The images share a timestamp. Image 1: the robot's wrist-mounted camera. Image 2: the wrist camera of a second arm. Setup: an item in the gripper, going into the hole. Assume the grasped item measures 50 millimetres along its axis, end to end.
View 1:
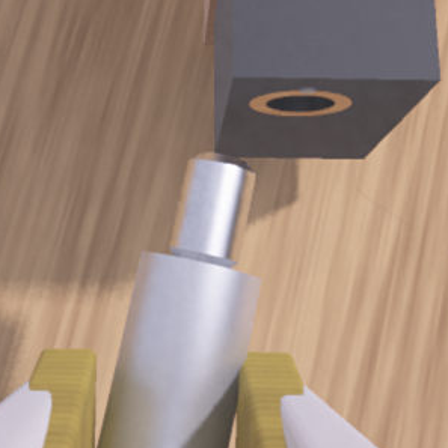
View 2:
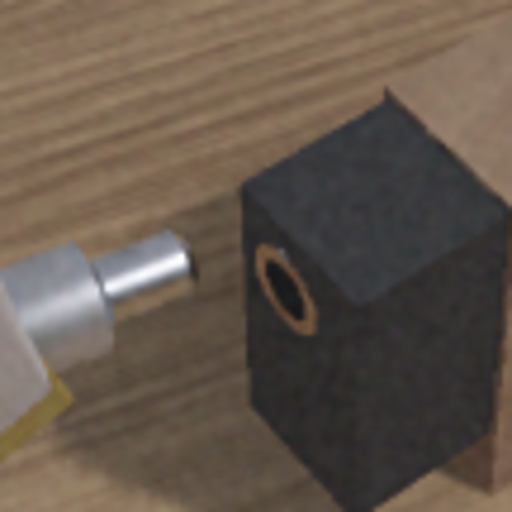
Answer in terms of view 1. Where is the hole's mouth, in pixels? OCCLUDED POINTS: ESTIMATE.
(300, 103)

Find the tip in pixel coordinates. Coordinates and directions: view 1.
(223, 158)

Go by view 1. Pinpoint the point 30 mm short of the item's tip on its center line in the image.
(173, 397)

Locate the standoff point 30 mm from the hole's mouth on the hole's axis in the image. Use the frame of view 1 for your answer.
(306, 335)

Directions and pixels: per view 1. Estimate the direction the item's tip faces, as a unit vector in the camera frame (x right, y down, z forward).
[0.22, -0.93, 0.28]

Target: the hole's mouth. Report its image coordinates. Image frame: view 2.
(285, 290)

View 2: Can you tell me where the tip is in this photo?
(189, 257)

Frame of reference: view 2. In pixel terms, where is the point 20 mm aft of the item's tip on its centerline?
(49, 312)

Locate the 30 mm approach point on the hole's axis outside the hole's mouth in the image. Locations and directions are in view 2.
(98, 403)

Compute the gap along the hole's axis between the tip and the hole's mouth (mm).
8 mm

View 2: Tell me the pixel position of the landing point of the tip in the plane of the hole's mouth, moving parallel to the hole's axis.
(239, 228)

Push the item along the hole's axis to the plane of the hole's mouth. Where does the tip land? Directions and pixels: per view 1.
(223, 97)

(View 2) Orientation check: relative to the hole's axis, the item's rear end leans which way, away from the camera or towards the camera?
away

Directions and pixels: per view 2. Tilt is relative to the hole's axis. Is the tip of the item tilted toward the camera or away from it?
toward

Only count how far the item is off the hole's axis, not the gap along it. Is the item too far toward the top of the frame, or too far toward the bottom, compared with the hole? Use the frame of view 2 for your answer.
Too far toward the top

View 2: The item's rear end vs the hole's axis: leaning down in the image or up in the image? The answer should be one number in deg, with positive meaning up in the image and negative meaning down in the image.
9

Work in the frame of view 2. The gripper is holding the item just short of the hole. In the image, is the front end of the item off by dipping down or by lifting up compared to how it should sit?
down

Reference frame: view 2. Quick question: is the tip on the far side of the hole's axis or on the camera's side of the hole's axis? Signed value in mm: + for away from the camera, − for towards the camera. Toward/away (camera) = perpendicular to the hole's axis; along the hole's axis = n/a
4

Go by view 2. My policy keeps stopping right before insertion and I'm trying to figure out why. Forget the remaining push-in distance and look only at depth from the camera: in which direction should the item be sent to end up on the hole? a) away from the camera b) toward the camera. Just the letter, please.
b

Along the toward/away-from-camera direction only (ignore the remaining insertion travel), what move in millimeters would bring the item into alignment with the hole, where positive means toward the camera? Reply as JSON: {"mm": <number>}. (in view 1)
{"mm": -4}

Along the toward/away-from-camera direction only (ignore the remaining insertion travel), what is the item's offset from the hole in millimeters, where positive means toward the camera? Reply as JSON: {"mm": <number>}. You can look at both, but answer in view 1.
{"mm": 4}
